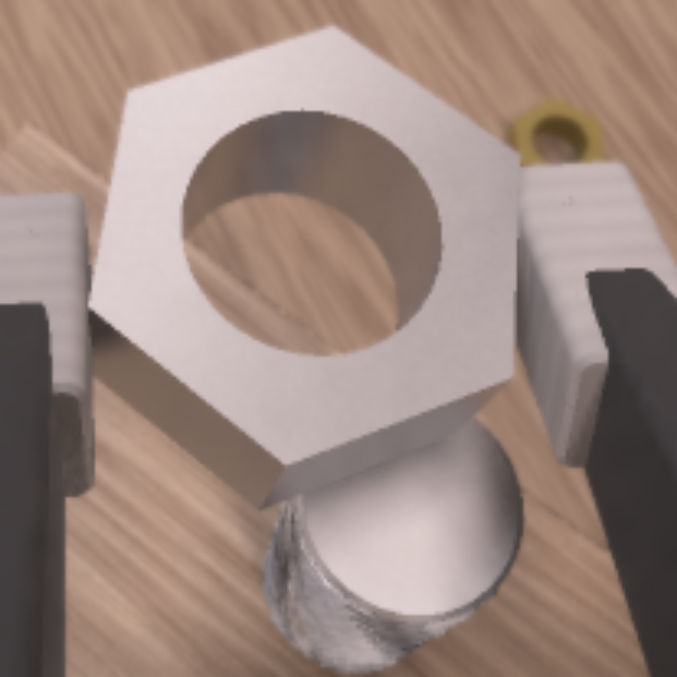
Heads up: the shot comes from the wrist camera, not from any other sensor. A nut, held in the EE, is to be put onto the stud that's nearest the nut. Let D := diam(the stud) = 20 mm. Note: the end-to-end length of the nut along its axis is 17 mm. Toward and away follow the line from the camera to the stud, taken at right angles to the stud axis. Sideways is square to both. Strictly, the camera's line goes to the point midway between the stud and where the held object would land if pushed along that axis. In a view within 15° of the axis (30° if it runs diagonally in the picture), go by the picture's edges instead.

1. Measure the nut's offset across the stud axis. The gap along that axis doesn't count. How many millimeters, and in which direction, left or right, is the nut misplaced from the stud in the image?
16.4 mm, left

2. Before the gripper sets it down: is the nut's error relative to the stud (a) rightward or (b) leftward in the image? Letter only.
b

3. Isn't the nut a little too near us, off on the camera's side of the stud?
No

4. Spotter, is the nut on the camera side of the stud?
No

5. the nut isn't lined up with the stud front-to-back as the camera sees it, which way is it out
back, away from the camera

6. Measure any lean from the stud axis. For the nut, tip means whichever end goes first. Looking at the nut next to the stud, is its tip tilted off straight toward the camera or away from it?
Its tip is tilted off toward the camera.

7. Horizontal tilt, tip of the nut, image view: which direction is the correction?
Right

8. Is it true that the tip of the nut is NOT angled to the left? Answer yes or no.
no
